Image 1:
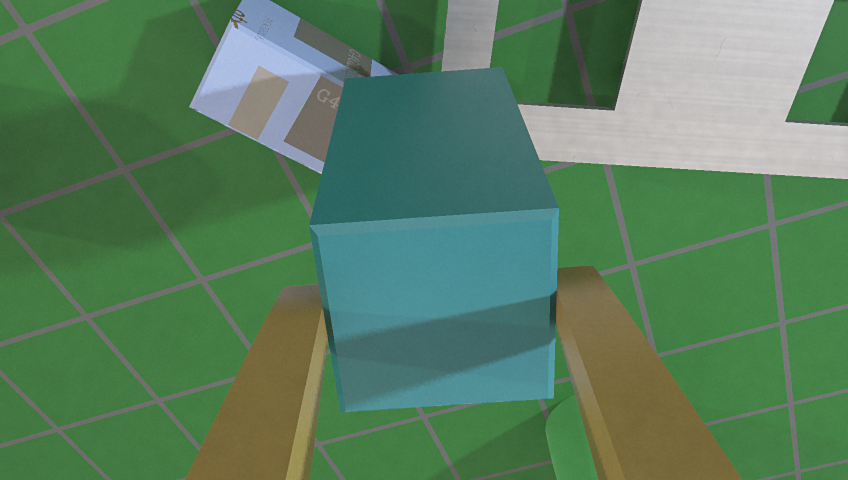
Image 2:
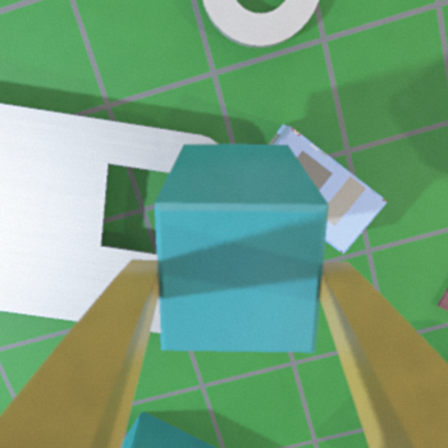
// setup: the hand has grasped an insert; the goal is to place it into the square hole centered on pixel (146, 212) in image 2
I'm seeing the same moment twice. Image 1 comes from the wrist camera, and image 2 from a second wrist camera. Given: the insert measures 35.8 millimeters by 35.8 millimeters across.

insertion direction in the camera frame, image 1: [-0.02, -0.58, 0.81]
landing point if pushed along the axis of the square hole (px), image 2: [233, 182]
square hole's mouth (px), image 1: [562, 42]
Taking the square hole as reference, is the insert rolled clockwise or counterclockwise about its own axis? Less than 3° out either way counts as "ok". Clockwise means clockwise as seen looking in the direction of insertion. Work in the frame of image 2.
counterclockwise
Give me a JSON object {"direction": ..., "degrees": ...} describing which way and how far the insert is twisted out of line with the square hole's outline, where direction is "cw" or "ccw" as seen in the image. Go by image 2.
{"direction": "ccw", "degrees": 8}
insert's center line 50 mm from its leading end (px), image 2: [237, 245]
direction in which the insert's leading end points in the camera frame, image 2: [0.02, -0.37, 0.93]
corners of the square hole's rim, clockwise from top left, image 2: [107, 163], [194, 176], [183, 258], [100, 246]
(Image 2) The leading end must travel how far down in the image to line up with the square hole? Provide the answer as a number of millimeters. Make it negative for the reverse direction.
+12
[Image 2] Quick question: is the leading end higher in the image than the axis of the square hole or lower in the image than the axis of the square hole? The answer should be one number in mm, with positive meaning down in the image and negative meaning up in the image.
-12
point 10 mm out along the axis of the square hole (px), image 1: [569, 57]
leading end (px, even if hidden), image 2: [234, 193]
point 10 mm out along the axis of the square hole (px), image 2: [142, 217]
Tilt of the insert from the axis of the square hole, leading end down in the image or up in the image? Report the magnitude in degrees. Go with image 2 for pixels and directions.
up, 6°
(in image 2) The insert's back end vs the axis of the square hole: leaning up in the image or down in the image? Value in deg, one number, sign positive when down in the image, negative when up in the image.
+6
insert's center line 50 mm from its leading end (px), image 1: [435, 248]
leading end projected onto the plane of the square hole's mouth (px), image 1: [426, 97]
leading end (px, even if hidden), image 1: [428, 144]
